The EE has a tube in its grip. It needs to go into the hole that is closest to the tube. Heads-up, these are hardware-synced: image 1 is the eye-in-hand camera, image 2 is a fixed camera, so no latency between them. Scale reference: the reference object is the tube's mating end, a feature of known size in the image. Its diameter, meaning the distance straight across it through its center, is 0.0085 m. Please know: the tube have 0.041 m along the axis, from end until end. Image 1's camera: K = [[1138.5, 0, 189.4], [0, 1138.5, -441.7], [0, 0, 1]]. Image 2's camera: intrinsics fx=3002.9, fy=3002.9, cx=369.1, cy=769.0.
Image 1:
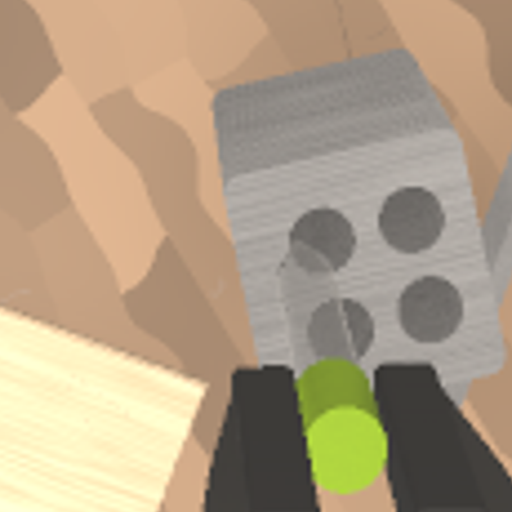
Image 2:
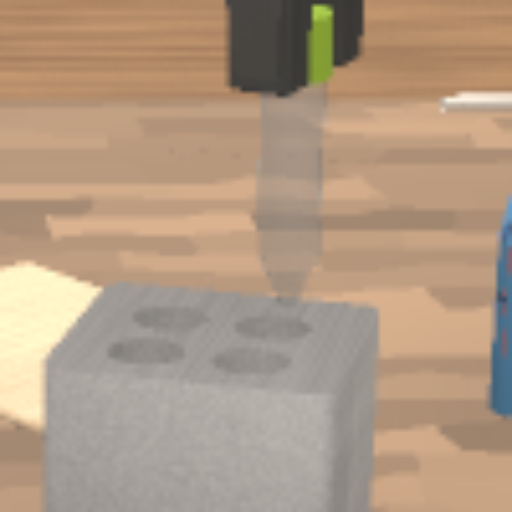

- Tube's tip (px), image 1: (297, 247)
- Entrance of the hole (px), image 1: (322, 241)
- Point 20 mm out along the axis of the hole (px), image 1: (345, 325)
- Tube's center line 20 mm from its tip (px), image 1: (317, 334)
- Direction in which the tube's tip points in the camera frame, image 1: [-0.04, 0.01, 1.00]
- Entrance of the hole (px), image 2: (273, 327)
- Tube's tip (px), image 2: (287, 305)
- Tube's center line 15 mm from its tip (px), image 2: (290, 200)
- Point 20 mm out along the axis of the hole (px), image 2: (277, 186)
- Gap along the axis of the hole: 0.2 cm
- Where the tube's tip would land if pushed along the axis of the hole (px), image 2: (286, 319)
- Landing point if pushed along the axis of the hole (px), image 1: (296, 240)
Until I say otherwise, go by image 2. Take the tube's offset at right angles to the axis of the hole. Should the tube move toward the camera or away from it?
toward
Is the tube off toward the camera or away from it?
away
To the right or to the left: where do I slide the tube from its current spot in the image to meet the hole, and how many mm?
To the left, 2 mm
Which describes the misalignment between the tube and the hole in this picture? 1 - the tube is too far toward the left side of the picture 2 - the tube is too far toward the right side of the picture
2
